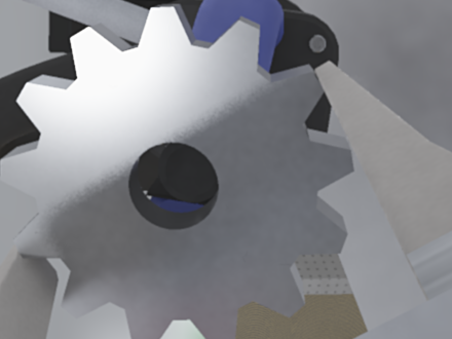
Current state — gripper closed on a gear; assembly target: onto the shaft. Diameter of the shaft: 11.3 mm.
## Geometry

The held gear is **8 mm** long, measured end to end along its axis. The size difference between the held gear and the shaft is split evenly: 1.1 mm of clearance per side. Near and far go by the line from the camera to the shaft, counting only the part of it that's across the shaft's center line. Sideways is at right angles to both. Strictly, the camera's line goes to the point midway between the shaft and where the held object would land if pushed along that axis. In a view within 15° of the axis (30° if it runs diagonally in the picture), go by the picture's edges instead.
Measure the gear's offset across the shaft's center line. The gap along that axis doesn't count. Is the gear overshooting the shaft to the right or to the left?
left
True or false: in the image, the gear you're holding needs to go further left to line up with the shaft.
False
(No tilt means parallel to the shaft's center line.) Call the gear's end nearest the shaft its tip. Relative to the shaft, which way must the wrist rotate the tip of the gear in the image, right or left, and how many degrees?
Right, 2.6 degrees
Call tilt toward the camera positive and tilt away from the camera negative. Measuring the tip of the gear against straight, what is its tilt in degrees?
+1.6°
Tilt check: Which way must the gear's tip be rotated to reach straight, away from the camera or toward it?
The tip must be rotated 1.6° away from the camera.
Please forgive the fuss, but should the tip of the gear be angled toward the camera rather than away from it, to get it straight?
No
